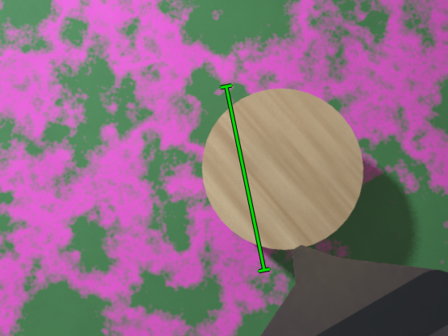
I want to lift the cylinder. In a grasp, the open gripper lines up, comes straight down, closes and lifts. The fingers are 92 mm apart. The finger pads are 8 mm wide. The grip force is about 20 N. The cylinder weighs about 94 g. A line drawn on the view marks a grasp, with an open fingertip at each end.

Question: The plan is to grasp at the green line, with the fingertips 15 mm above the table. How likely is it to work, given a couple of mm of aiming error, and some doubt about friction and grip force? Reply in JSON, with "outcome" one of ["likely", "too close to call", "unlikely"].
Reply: {"outcome": "likely"}
